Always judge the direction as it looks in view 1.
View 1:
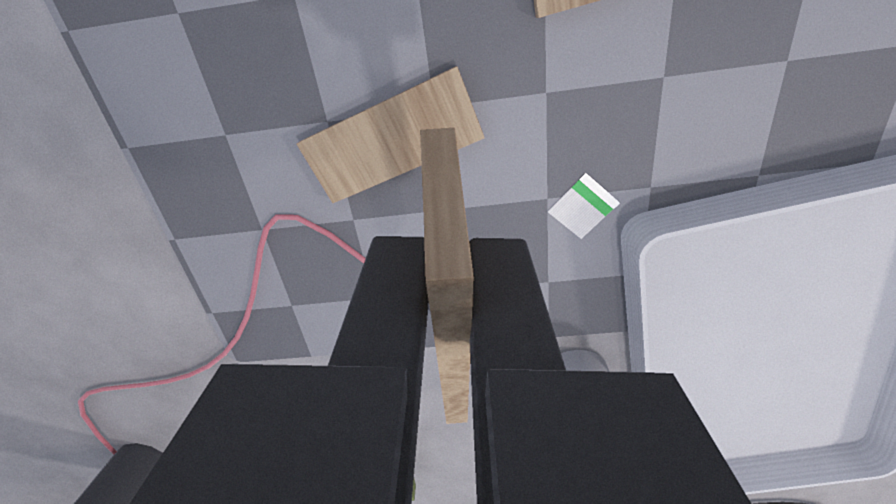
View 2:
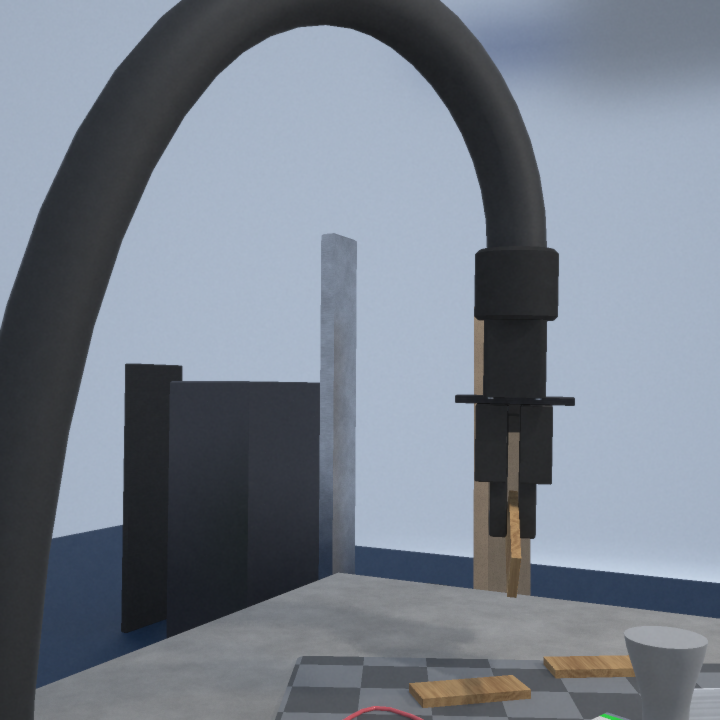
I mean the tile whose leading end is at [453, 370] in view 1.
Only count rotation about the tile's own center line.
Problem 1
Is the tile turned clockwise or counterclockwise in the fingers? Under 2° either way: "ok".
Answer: Counterclockwise
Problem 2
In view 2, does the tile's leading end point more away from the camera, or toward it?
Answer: Toward
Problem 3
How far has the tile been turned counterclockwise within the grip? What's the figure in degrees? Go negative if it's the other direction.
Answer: 5
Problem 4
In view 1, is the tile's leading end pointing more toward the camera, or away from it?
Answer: Away
